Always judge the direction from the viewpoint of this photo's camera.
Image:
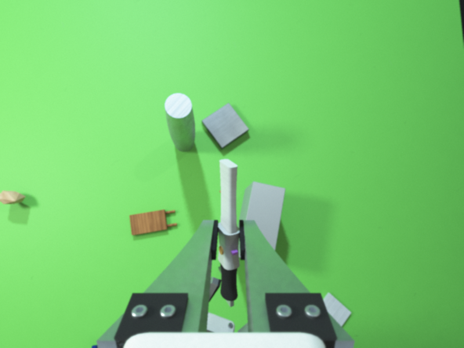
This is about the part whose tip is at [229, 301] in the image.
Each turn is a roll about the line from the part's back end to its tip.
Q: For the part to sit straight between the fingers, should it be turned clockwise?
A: Yes
